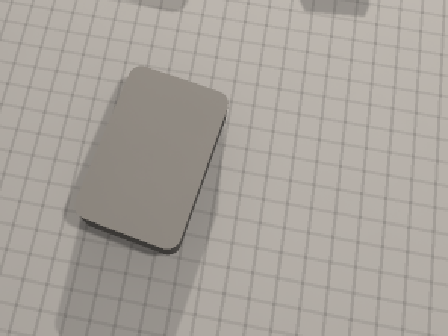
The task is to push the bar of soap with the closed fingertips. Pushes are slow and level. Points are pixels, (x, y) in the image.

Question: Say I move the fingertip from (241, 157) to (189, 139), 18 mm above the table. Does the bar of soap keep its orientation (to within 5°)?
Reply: No
